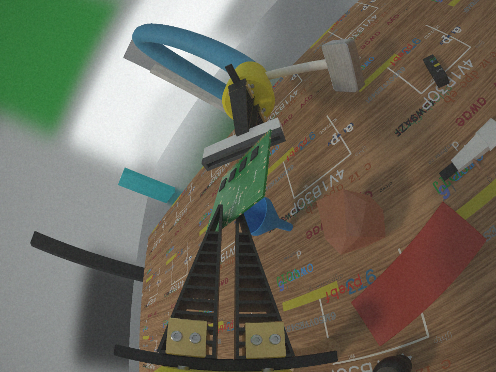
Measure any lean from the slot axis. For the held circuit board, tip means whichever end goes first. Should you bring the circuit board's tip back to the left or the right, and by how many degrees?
The left, 9°

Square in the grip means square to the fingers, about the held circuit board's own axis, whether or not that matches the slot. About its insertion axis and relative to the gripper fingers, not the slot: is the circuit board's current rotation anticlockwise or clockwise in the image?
clockwise

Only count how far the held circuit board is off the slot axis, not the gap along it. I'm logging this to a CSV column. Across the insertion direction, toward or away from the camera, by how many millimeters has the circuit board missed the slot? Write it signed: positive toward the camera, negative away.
2

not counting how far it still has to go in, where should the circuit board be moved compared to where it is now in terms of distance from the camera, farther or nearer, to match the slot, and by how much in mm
farther, 2 mm

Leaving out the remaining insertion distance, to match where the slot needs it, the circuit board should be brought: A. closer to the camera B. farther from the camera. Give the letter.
B

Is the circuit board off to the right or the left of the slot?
It's off to the right.

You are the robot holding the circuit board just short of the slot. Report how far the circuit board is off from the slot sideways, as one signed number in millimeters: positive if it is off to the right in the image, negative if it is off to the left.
+2 mm

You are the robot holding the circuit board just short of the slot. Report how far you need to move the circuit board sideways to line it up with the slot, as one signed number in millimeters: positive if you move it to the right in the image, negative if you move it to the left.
-2 mm

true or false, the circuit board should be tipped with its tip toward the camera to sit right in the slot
true

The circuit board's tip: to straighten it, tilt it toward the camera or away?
Toward, by 2°.

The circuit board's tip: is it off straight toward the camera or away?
Away, by 2°.

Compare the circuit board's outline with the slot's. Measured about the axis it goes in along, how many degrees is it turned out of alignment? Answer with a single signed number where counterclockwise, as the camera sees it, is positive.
+28 degrees

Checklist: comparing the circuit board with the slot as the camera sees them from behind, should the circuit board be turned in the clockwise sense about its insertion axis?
Yes

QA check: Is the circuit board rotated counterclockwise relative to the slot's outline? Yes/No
Yes
